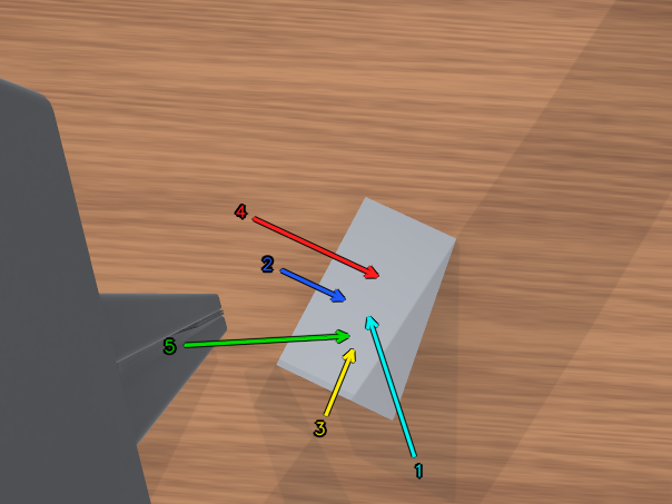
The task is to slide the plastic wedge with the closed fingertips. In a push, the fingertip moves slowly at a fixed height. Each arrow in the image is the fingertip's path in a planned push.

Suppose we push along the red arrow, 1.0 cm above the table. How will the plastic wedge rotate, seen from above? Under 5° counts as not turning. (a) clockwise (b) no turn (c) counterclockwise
a

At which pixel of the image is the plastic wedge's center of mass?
(368, 312)

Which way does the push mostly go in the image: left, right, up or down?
right
